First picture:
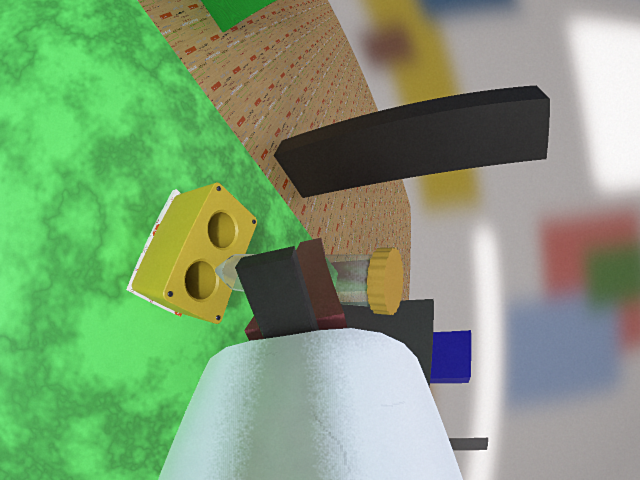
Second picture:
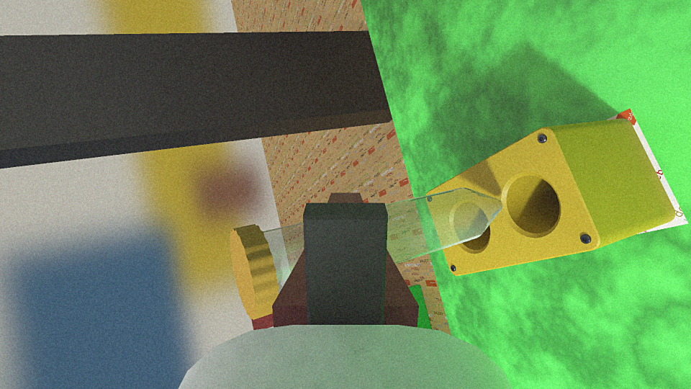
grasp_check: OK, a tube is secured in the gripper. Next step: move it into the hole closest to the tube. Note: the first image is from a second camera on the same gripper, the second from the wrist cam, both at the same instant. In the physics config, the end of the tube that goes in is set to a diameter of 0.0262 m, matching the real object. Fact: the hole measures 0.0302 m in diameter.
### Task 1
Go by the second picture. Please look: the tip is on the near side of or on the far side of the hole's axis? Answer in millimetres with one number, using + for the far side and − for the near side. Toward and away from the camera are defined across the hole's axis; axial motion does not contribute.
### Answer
12.0

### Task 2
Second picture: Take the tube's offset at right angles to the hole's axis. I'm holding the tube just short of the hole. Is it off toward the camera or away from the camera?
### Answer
It's off away from the camera.

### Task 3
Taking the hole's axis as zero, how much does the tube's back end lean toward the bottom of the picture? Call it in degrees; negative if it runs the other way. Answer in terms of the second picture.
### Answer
1.4

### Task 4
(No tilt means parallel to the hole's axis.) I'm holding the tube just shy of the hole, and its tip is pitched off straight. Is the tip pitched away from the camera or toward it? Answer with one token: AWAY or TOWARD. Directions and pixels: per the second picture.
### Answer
AWAY

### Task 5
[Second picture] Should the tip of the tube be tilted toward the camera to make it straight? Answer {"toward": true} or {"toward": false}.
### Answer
{"toward": true}

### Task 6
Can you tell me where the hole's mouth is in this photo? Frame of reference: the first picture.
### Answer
(202, 280)

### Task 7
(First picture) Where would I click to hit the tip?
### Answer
(218, 270)

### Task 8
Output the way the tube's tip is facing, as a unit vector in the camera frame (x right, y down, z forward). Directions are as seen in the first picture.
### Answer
[-0.84, 0.03, 0.54]

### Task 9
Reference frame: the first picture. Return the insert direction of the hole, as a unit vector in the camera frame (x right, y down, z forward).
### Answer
[-0.86, 0.04, 0.50]

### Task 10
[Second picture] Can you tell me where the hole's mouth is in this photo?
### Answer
(528, 205)

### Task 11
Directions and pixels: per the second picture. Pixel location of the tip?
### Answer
(497, 204)

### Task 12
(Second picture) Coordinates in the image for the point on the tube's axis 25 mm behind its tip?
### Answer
(463, 213)

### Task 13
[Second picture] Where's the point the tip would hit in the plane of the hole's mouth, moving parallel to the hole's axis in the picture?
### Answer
(507, 202)

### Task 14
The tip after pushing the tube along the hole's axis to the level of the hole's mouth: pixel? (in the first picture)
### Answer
(212, 270)

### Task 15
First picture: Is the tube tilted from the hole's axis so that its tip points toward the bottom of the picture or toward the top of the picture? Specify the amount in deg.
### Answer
1.1° up
